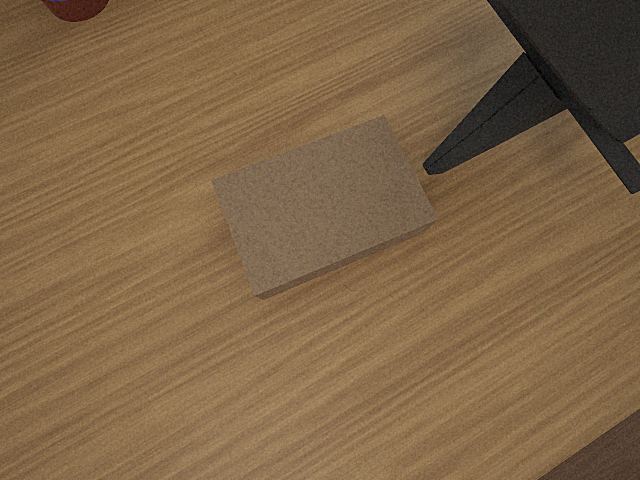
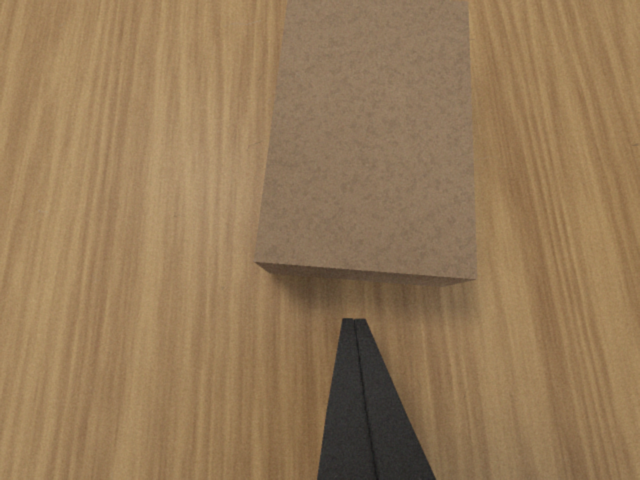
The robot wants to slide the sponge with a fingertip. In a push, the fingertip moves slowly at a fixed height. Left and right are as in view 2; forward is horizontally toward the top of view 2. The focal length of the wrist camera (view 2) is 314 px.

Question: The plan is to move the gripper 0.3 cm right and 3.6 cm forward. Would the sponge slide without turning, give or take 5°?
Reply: Yes

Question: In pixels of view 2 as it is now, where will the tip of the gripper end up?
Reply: (358, 229)

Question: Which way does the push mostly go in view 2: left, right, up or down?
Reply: up

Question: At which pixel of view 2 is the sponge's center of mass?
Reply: (366, 141)
